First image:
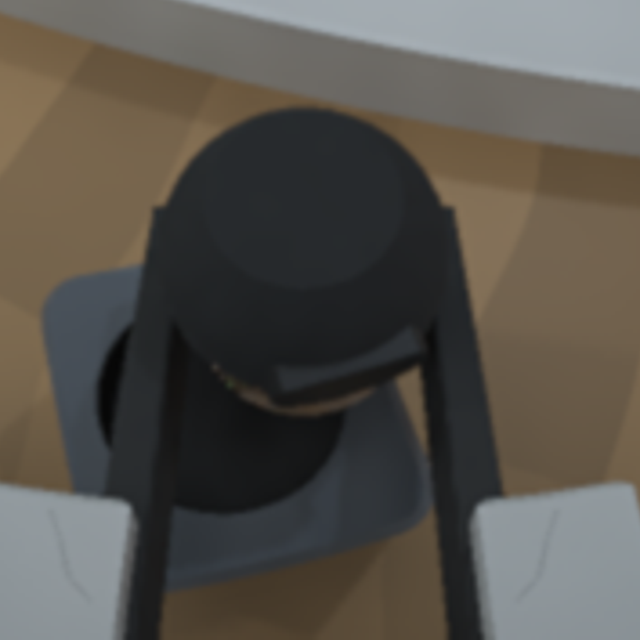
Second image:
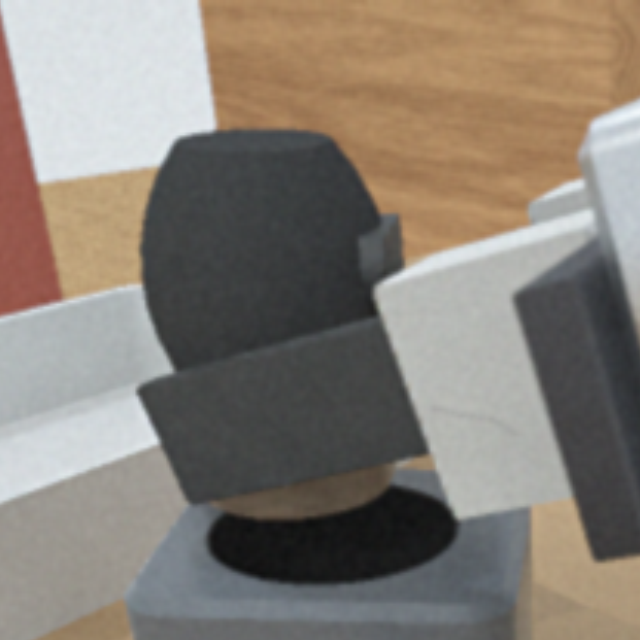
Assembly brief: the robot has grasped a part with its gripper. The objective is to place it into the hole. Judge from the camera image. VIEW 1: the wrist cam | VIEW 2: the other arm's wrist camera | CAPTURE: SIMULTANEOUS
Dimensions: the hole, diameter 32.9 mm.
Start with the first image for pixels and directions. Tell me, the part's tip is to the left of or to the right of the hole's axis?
Right

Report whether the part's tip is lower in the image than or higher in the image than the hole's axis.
Higher

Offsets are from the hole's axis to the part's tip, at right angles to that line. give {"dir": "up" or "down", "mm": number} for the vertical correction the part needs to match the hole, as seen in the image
{"dir": "down", "mm": 11.8}
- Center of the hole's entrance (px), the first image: (219, 398)
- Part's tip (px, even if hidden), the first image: (303, 319)
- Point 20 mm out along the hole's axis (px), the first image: (205, 367)
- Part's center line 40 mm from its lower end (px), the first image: (303, 213)
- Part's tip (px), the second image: (296, 479)
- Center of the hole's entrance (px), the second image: (334, 529)
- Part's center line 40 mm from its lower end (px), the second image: (258, 177)
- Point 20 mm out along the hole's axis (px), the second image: (318, 382)
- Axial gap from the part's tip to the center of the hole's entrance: 1.2 mm
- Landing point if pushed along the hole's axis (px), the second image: (297, 487)
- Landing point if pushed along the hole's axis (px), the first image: (303, 321)
